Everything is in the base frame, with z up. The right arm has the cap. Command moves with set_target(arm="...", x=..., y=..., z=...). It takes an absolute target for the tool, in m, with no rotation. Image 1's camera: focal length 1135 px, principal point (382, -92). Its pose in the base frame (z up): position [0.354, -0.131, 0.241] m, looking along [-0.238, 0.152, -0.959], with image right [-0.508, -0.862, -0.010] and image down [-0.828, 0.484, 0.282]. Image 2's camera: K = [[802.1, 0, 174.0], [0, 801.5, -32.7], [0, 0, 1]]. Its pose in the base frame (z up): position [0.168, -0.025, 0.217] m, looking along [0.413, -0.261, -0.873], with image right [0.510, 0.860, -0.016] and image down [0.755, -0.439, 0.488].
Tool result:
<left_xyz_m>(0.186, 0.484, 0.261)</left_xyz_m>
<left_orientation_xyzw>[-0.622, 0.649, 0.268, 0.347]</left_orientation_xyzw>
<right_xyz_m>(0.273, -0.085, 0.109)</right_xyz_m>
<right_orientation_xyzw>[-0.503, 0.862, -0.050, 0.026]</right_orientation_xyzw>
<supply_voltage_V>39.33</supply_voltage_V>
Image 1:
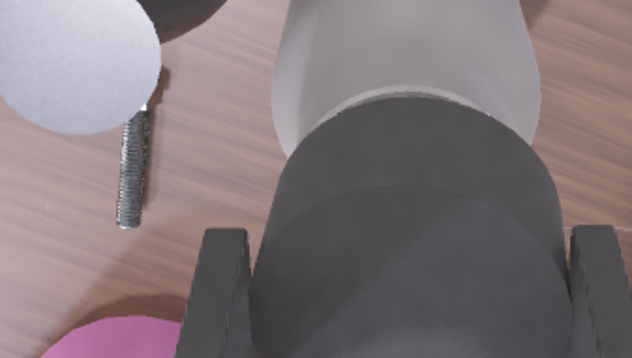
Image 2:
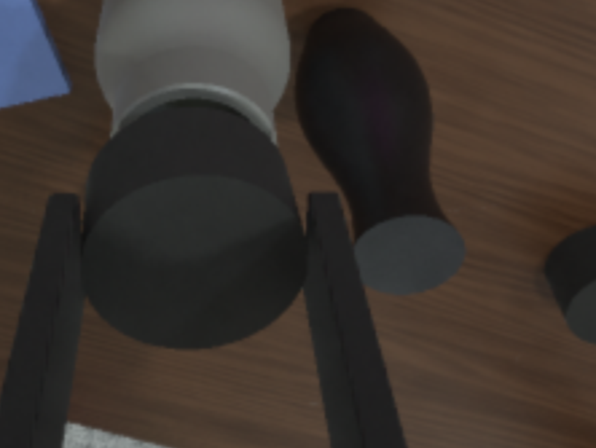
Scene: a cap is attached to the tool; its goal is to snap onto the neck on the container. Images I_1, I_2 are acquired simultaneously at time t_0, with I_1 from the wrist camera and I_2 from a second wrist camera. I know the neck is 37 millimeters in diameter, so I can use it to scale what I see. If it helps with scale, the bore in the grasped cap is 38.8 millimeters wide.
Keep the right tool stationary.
set_target(arm="right", x=0.273, y=-0.085, z=0.109)
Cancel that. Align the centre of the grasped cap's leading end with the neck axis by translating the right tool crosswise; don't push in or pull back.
set_target(arm="right", x=0.272, y=-0.083, z=0.109)
